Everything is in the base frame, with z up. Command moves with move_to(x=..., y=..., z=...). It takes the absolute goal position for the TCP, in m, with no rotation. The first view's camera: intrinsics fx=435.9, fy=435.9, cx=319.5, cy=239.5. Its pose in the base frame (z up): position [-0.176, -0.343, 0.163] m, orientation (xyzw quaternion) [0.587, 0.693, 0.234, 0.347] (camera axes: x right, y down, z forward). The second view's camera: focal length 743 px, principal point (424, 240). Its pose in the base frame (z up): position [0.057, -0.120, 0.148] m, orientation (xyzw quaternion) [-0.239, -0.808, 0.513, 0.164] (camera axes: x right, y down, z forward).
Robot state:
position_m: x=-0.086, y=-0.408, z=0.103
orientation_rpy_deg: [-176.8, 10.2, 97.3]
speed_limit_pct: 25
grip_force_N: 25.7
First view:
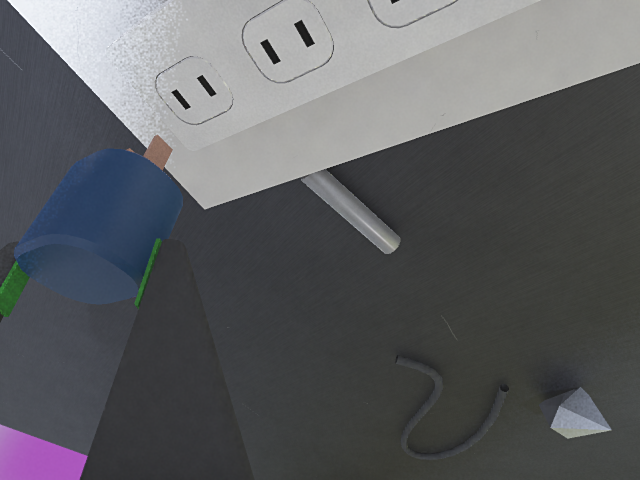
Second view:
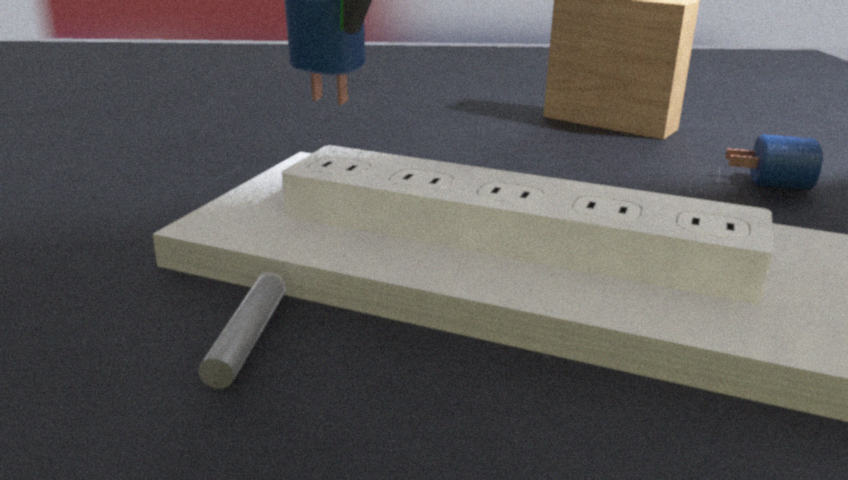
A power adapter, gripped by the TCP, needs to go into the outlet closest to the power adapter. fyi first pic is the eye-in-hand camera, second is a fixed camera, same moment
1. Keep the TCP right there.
move_to(x=-0.086, y=-0.408, z=0.103)

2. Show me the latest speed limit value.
25%

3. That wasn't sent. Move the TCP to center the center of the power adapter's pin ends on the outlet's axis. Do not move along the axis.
move_to(x=-0.088, y=-0.406, z=0.103)
